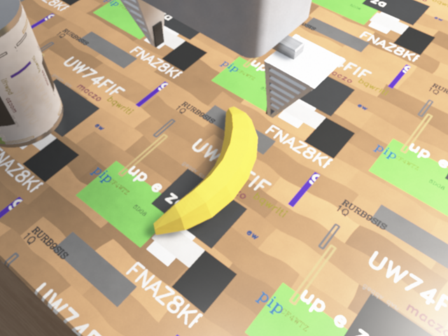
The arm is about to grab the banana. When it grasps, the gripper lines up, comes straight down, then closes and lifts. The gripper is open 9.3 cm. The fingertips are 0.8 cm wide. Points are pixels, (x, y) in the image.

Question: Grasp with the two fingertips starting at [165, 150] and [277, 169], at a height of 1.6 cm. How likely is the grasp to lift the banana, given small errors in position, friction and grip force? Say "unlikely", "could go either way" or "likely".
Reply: could go either way
